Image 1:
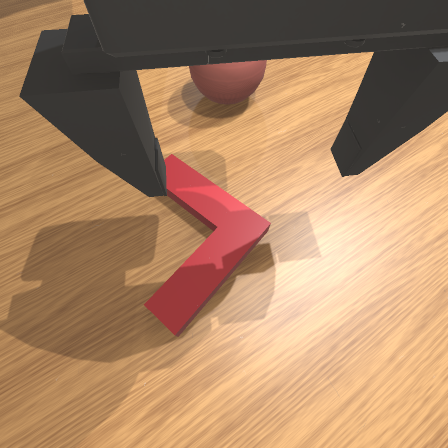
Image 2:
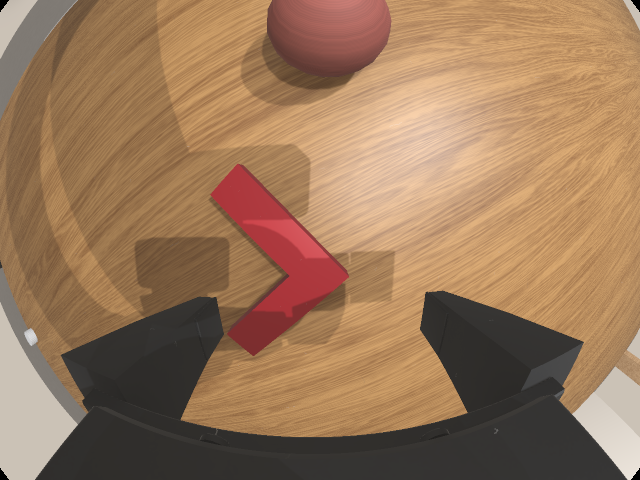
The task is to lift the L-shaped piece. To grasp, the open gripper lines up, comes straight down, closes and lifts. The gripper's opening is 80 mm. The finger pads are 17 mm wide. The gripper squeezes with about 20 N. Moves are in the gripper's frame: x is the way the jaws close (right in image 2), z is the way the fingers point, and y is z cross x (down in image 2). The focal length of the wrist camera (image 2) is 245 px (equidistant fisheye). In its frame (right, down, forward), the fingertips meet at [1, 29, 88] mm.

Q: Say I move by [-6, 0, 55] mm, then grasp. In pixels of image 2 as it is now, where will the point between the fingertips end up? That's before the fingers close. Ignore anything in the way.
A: [309, 270]

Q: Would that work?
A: Yes
